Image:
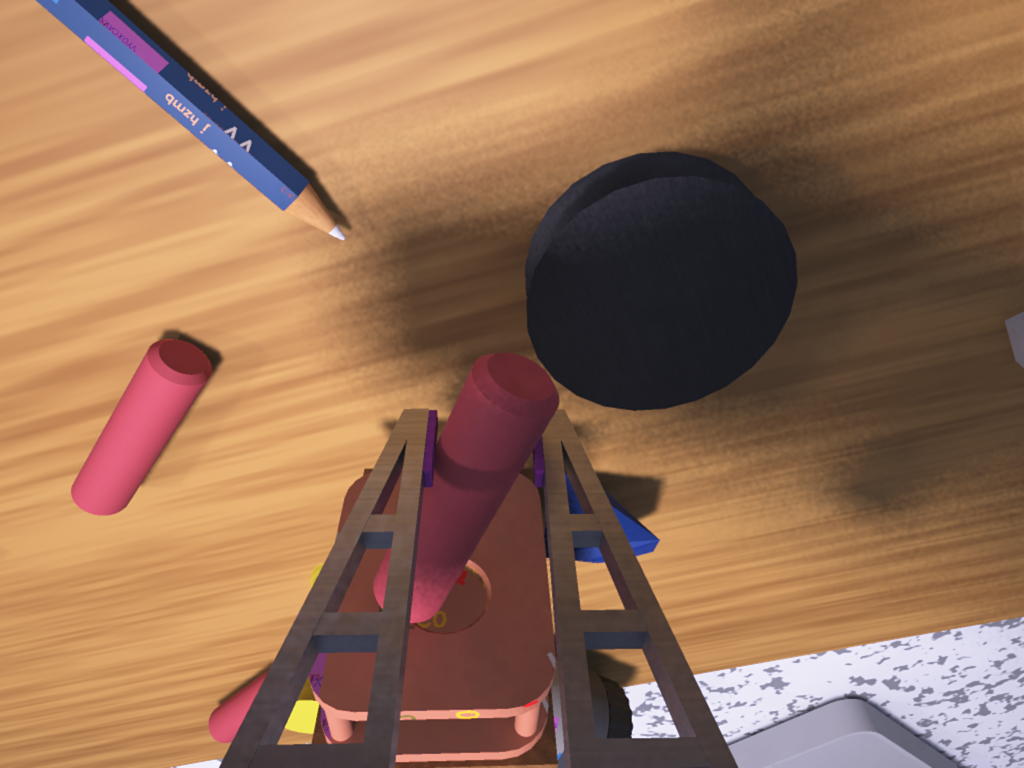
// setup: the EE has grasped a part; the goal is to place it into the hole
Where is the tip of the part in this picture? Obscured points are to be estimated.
[406, 594]
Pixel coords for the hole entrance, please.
[445, 592]
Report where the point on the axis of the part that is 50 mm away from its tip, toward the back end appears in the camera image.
[488, 438]
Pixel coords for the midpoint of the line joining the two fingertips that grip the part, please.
[484, 417]
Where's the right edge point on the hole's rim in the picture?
[487, 588]
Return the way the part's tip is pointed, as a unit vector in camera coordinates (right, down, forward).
[-0.38, 0.74, 0.55]
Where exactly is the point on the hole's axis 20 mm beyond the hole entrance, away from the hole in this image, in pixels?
[444, 535]
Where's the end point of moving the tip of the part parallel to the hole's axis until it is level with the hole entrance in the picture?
[407, 599]
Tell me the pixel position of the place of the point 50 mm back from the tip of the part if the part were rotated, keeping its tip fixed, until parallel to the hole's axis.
[392, 424]
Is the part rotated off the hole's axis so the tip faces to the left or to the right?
left
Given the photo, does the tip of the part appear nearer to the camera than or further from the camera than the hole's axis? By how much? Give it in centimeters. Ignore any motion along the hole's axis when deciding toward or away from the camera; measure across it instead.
nearer, 0.09 cm
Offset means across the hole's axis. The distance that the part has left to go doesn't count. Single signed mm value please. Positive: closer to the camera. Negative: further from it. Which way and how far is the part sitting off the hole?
0.9
